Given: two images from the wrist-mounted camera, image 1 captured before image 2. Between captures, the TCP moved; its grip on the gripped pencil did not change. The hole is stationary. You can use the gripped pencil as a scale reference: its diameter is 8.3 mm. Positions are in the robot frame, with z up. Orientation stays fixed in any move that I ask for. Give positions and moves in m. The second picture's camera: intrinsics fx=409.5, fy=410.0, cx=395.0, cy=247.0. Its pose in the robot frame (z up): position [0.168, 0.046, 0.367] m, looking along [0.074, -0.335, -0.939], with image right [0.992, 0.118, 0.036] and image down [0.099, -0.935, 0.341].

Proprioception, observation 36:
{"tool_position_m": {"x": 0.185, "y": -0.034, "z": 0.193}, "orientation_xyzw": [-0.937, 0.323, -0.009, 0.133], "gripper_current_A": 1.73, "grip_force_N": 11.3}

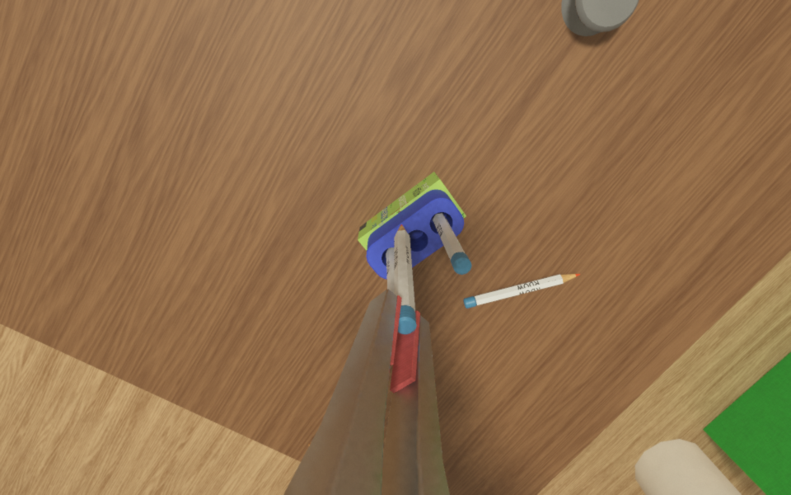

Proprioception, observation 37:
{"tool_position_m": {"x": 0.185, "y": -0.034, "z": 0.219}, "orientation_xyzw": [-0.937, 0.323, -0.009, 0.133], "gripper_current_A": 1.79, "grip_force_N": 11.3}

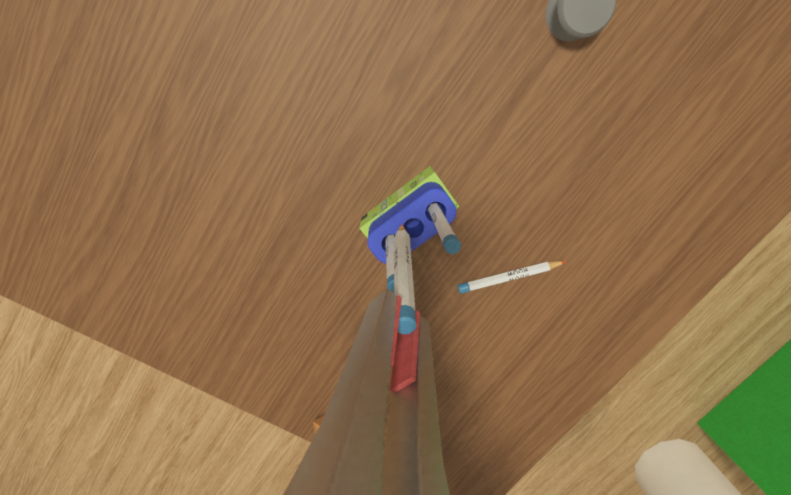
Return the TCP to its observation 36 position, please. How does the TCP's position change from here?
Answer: {"x": 0.000, "y": 0.000, "z": -0.026}

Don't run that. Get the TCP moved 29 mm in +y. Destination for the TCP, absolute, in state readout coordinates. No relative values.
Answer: {"x": 0.185, "y": -0.005, "z": 0.219}

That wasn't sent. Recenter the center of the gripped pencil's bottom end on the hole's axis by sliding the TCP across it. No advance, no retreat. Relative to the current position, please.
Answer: {"x": 0.012, "y": -0.013, "z": 0.000}
